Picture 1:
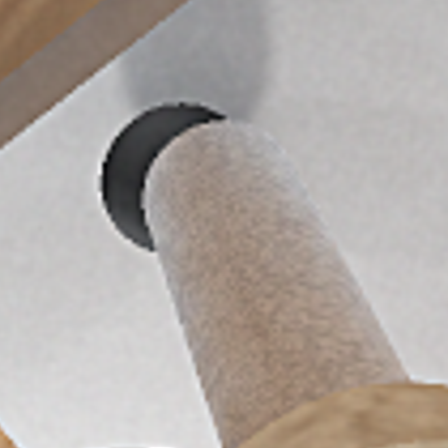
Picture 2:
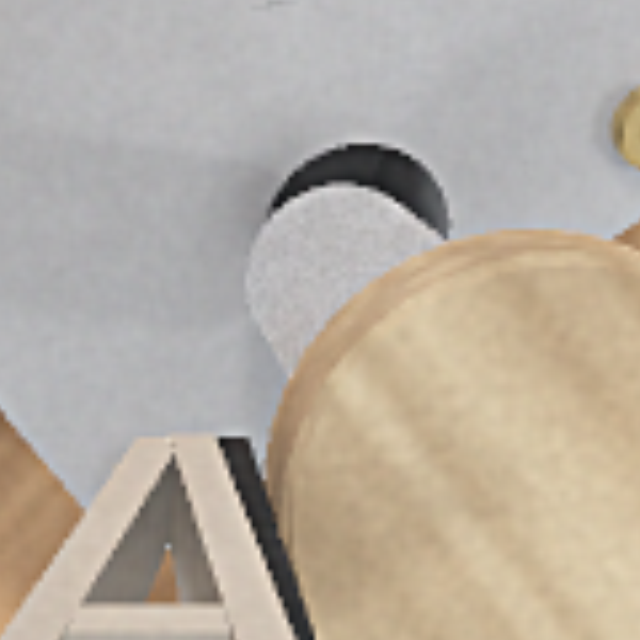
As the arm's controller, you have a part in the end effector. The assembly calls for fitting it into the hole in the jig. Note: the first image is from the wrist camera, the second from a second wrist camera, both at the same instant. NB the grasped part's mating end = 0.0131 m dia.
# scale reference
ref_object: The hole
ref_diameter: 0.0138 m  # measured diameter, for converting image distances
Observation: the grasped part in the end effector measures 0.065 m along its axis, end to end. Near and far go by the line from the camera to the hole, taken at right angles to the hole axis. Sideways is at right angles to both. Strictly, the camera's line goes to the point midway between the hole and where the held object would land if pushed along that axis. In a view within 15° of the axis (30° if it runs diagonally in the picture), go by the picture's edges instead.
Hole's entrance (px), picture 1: (176,180)
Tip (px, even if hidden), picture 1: (216,187)
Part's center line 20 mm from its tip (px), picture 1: (258,285)
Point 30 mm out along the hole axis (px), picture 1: (227,273)
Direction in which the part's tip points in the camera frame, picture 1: [-0.03, -0.54, 0.84]
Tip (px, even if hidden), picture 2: (335,273)
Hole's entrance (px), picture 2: (356,234)
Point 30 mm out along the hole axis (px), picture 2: (439,375)
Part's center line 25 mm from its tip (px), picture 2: (395,341)
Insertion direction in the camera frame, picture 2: [0.00, -0.41, 0.91]
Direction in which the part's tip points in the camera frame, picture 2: [0.03, -0.28, 0.96]
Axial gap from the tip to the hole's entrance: 6.6 mm
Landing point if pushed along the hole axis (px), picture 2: (321,246)
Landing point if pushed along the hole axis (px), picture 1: (205,170)
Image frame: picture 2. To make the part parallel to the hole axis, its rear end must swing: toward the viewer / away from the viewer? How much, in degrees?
8° away
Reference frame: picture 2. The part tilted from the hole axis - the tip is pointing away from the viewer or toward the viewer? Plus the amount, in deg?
8° away
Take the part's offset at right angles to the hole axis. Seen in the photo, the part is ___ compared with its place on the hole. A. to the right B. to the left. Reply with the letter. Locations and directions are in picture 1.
A
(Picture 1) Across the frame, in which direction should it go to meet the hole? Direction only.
left
